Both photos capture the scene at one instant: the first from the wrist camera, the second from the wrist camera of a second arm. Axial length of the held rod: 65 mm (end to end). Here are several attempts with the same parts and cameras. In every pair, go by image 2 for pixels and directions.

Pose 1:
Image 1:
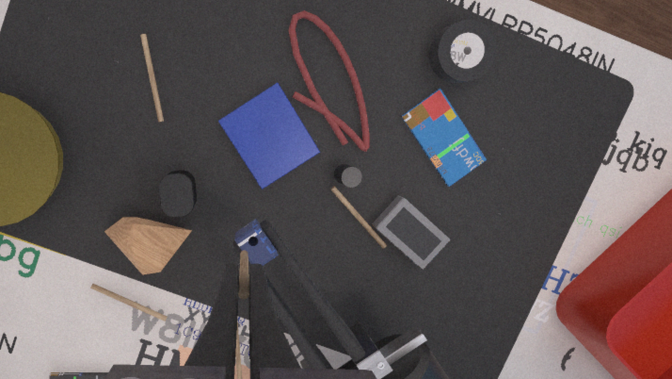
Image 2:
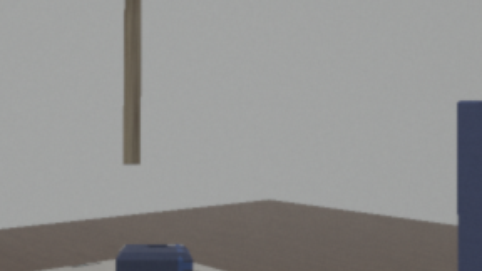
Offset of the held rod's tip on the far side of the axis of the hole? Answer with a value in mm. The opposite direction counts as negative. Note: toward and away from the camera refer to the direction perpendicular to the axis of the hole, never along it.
+0.4
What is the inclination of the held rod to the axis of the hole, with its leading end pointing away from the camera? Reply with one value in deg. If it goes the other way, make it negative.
0
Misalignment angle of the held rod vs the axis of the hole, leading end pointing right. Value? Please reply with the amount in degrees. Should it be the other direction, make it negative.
0
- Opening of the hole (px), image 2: [157, 246]
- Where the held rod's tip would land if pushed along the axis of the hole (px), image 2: [131, 245]

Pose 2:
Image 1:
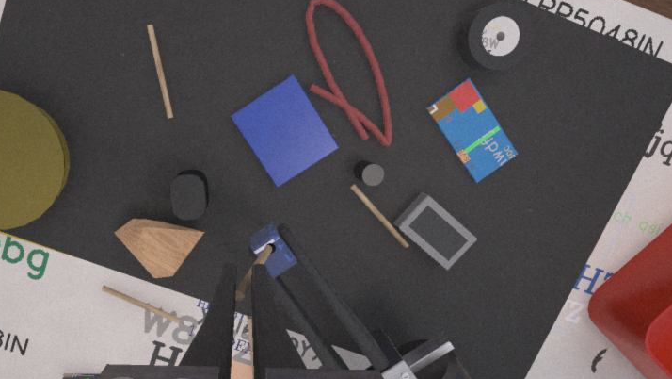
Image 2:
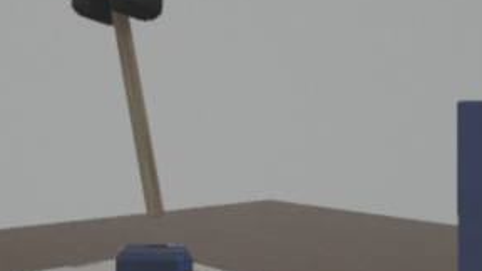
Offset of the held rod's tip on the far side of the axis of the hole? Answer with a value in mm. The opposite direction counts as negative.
+2.0
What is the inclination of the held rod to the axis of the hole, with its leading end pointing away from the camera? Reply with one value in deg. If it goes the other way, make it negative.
-6
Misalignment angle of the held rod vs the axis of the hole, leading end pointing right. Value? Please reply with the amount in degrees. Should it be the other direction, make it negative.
+10
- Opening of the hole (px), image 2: [157, 246]
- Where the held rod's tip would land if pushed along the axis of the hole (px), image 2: [156, 245]

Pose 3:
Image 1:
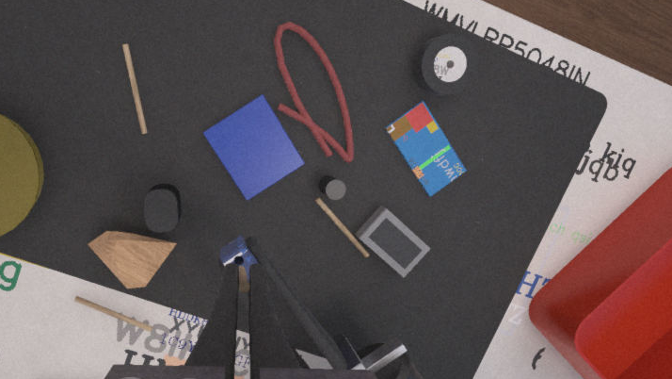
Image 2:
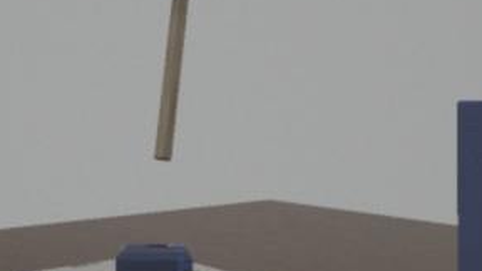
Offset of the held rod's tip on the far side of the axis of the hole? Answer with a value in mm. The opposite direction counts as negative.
+0.1
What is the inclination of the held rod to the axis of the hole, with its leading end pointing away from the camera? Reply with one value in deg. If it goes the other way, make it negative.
-10
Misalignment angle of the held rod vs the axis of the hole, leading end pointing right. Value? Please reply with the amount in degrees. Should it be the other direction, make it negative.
-6
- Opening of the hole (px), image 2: [157, 246]
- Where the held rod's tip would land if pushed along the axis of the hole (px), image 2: [162, 246]

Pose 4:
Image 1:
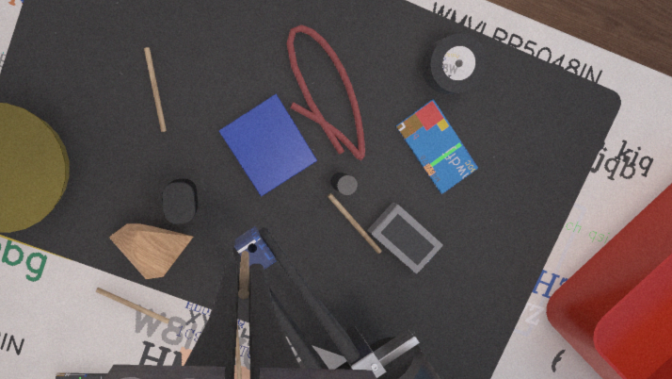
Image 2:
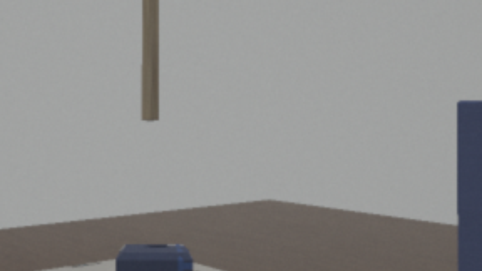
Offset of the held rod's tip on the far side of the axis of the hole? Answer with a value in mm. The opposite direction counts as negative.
+4.8
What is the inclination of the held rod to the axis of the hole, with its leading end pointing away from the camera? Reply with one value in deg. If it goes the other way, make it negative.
0
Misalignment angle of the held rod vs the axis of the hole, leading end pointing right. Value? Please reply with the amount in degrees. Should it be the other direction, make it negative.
0
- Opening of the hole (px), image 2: [157, 246]
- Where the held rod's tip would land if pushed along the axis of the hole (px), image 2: [149, 244]
